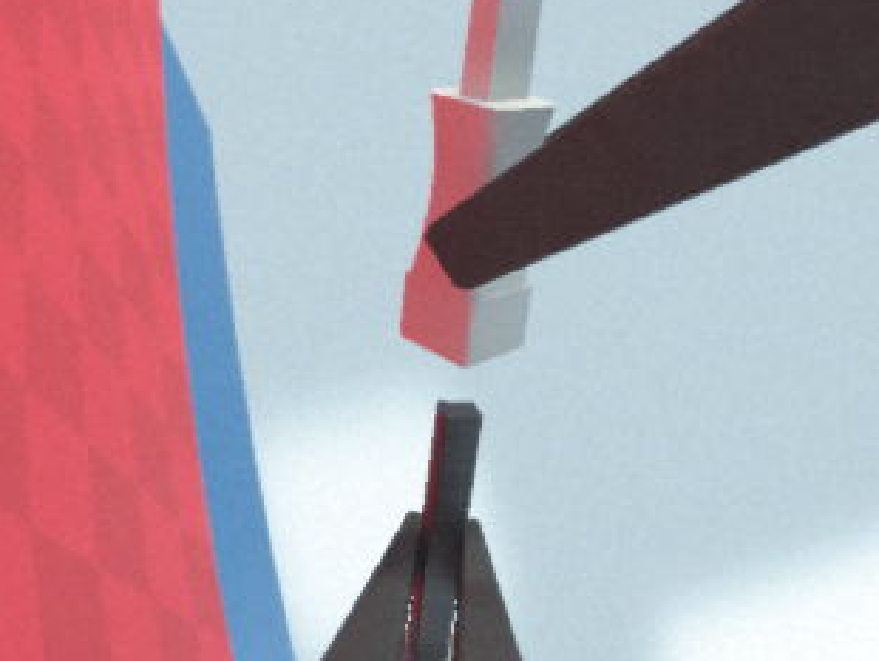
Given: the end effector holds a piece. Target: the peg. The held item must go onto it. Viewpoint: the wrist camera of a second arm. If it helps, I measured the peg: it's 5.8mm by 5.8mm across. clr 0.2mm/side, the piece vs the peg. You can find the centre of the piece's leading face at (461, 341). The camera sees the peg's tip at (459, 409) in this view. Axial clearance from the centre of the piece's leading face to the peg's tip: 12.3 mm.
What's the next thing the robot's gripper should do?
Swing the piece's rear end 4° further from the camera, pivoting on its leading end. Twist it 34° clockwise, as seen from its rear end. Move the piece 1 mm to the right and 5 mm further from the camera. Then guide it straight on.

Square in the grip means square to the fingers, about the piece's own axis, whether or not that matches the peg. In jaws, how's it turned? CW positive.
+27°

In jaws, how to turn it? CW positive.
-27°
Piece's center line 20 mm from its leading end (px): (480, 196)
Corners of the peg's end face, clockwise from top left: (435, 400), (473, 401), (484, 418), (444, 417)
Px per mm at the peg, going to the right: 7.0
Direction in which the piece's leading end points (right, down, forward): [-0.13, 0.93, 0.33]
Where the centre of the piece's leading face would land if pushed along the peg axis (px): (450, 424)
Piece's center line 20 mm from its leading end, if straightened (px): (481, 194)
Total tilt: 4°
